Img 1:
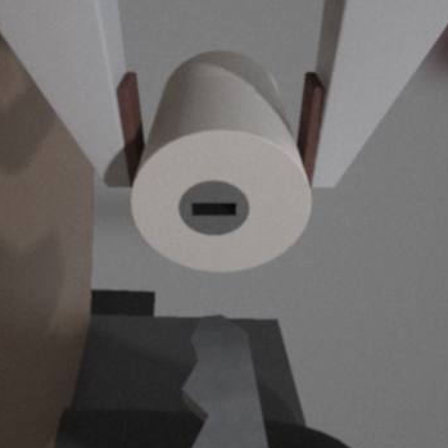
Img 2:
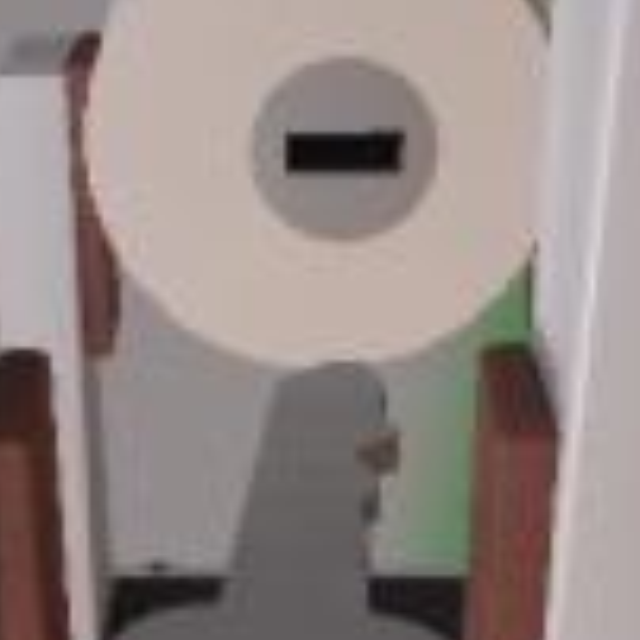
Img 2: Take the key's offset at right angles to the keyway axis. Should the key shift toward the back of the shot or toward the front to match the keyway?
Toward the front
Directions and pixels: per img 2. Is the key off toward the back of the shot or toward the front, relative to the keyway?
Toward the back
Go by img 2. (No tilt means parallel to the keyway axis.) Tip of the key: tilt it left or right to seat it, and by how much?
Left by 6°
